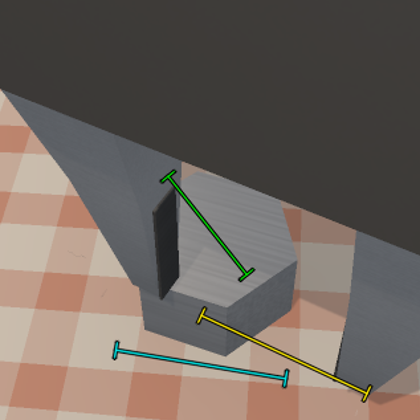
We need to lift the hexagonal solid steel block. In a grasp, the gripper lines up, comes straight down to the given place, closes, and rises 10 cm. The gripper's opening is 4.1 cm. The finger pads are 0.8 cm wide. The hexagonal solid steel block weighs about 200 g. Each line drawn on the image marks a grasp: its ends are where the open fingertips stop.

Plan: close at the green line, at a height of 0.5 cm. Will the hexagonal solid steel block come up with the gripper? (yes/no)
no
